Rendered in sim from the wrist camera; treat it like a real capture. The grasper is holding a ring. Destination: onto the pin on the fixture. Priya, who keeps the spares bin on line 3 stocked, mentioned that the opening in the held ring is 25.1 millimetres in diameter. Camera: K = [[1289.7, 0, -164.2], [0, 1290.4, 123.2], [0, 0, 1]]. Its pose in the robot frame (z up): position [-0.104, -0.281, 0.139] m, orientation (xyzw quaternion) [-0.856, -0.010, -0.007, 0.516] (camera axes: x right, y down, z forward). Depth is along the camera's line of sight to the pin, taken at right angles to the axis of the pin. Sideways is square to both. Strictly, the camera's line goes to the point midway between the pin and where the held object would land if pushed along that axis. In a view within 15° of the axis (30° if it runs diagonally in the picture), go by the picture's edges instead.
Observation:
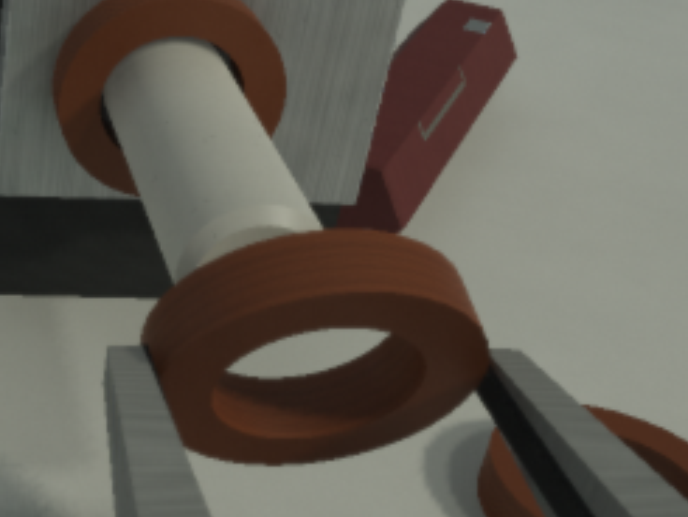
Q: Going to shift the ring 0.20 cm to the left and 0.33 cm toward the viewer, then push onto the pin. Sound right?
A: Not yet. That move goes the wrong way. Swing the ring's tail end 8.2° to the right and 17.6° toward the viewer, pivoting on its leading end. Move the ring 0.20 cm to the left and 0.33 cm away from the viewer. Then push it straight on.
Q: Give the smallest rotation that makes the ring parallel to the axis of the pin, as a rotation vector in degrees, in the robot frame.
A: [-19, 0, -2]
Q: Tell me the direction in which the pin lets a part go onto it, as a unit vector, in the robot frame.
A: [0.00, 1.00, 0.00]
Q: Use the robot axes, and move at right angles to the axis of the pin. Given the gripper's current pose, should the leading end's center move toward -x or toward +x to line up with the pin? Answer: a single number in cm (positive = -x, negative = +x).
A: 0.01
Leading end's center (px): (298, 324)
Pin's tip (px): (258, 280)
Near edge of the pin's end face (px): (234, 232)
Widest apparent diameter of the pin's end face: 133 px
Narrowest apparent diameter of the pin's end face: 103 px
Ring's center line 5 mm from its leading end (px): (308, 358)
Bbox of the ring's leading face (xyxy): [140, 227, 463, 404]
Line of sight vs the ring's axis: 58.5°
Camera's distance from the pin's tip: 18.7 cm
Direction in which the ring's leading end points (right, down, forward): [-0.01, -0.73, 0.68]
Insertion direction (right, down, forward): [0.01, -0.47, 0.88]
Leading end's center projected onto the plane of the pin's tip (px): (263, 256)
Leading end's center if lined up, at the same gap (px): (291, 348)
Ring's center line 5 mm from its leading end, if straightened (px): (310, 348)
